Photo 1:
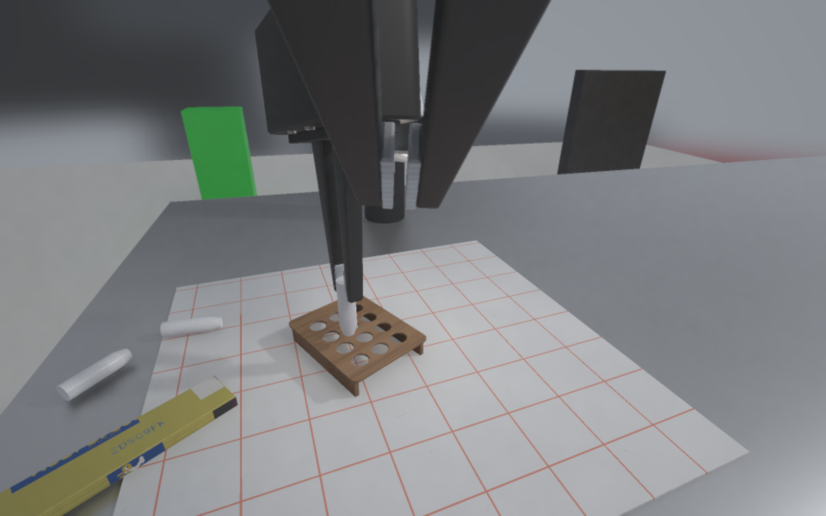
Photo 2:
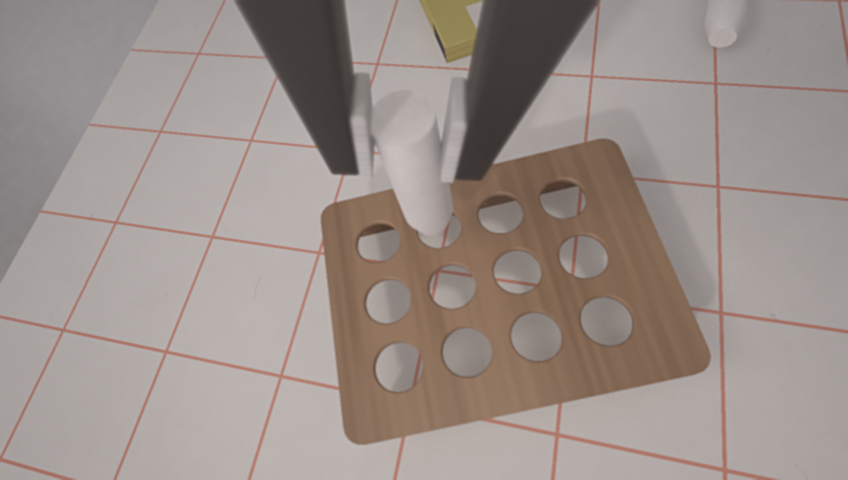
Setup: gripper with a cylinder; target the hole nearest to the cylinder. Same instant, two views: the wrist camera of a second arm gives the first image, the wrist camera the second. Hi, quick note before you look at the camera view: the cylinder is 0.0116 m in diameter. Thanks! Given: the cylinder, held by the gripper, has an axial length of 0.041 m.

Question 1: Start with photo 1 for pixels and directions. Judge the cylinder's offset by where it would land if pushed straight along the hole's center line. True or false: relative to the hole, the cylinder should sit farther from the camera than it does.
False

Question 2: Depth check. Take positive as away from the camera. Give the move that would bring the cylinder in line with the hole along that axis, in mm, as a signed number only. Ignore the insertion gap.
-1

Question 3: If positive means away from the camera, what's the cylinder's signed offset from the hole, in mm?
+1 mm

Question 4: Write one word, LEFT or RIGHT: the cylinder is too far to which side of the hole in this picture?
RIGHT

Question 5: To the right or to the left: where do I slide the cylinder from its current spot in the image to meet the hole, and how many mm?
To the left, 4 mm

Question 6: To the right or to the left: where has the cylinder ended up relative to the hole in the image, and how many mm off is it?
To the right, 4 mm
